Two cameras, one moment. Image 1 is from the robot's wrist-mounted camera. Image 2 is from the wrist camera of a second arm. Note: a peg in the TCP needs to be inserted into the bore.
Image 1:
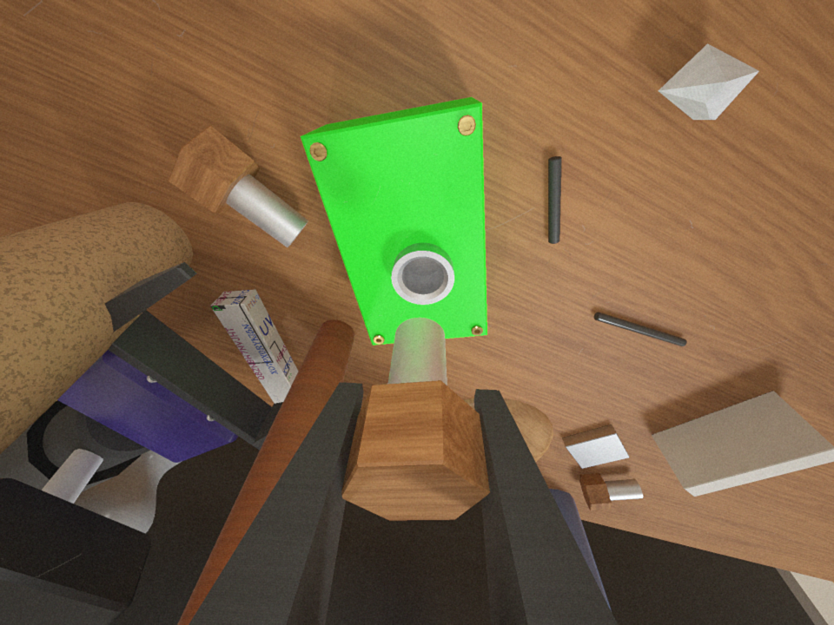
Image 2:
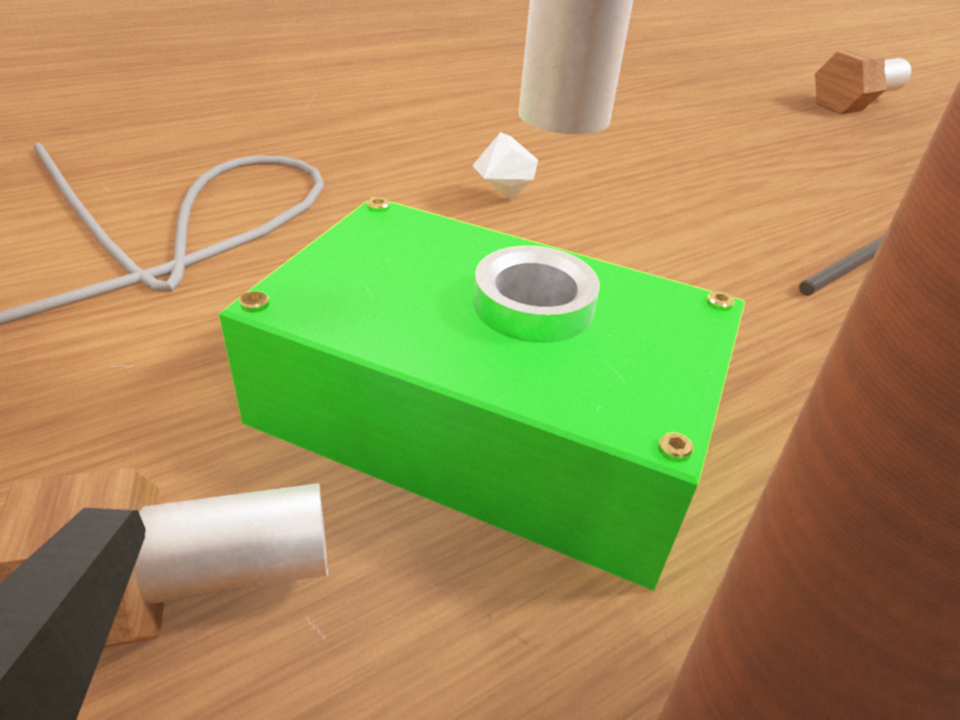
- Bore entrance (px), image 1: (422, 279)
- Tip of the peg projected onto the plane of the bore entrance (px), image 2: (540, 279)
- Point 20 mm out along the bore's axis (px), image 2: (549, 194)
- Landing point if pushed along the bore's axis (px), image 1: (422, 280)
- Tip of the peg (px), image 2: (564, 116)
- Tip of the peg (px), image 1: (419, 336)
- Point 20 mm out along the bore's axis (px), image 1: (421, 306)
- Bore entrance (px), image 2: (537, 277)
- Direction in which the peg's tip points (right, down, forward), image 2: [-0.07, 0.77, 0.64]
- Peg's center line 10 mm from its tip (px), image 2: (572, 61)

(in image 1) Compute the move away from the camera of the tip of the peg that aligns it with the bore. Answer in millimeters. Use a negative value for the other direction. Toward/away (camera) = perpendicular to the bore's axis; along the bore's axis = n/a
-0.7

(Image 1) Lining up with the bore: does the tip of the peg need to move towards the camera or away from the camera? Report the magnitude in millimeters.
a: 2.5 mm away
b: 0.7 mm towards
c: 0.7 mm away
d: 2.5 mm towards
b
